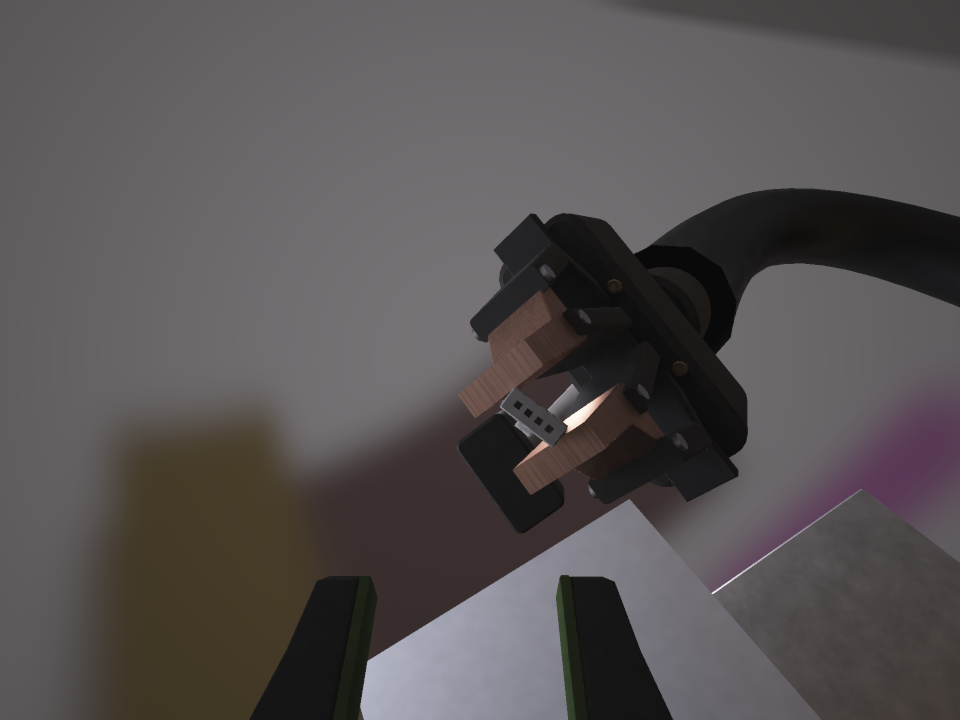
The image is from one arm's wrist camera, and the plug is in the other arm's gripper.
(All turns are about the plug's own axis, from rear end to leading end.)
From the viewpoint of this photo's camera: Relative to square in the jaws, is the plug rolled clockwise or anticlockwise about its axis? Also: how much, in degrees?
16° anticlockwise

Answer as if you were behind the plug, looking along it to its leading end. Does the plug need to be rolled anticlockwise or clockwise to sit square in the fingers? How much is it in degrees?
16° anticlockwise

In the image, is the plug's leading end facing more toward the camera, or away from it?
toward

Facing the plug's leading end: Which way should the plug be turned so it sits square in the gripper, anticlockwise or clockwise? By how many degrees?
16° clockwise

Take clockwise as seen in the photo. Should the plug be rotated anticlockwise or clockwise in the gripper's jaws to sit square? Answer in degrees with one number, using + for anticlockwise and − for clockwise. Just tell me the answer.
-16
